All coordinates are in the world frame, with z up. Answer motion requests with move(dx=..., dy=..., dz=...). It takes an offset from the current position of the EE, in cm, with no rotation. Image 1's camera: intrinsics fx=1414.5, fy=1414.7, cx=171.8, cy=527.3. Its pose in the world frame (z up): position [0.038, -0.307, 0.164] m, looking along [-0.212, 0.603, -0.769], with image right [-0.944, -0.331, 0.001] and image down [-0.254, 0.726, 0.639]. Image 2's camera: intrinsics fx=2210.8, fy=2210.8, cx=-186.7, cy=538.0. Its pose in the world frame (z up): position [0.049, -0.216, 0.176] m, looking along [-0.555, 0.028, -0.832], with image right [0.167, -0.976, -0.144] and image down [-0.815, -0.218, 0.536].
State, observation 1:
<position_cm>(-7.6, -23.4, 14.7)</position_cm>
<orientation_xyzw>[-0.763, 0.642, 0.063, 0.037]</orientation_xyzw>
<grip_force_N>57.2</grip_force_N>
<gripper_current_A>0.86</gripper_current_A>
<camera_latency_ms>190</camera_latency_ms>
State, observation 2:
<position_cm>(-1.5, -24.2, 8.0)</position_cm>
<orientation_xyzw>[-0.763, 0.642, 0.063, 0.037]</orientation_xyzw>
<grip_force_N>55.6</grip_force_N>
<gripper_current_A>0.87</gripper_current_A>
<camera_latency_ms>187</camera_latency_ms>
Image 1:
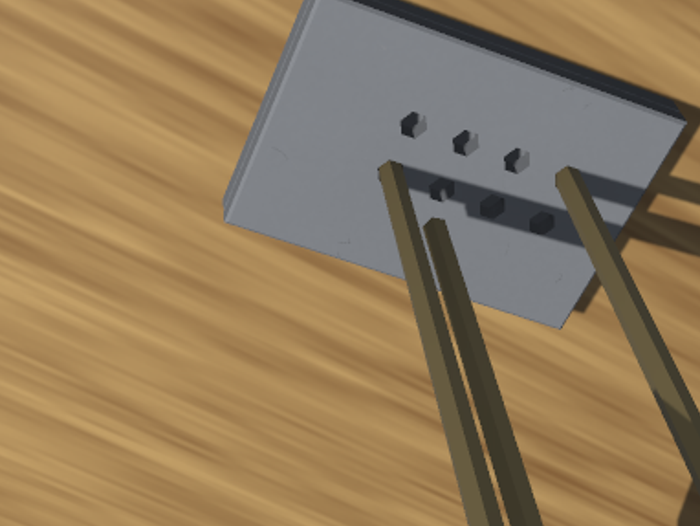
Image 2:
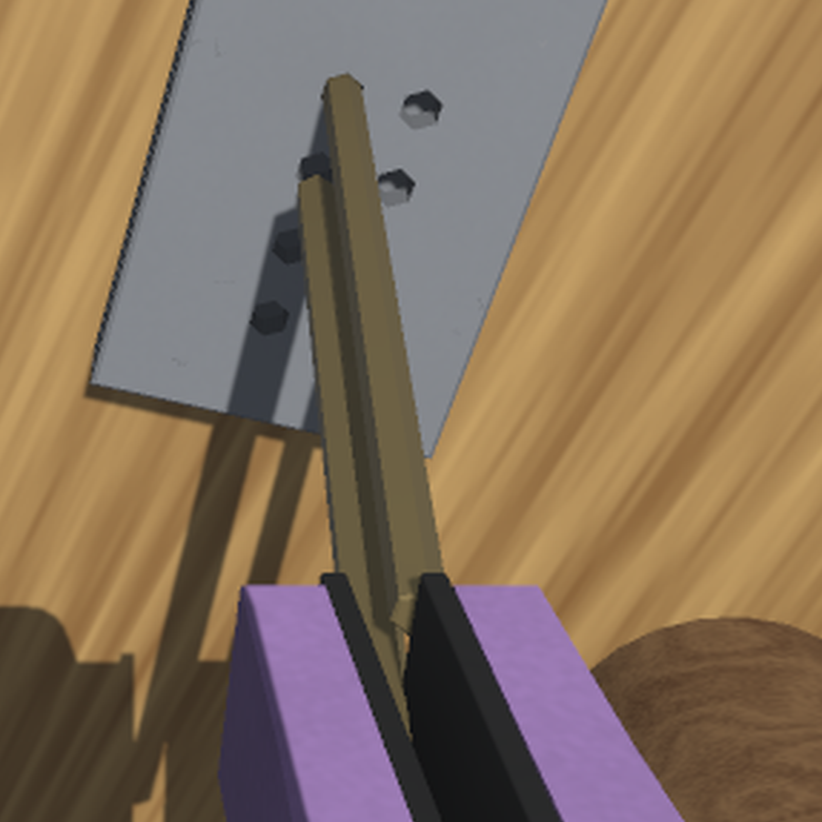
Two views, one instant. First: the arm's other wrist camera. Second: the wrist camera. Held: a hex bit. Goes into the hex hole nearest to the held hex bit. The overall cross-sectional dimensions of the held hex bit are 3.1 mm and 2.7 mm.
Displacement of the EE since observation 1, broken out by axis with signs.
(6.1, -0.8, -6.7)

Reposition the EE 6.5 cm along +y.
move(dx=0.0, dy=6.5, dz=0.0)

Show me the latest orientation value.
[-0.763, 0.642, 0.063, 0.037]

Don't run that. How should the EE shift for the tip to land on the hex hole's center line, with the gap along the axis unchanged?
move(dx=-0.2, dy=-0.1, dz=0.0)
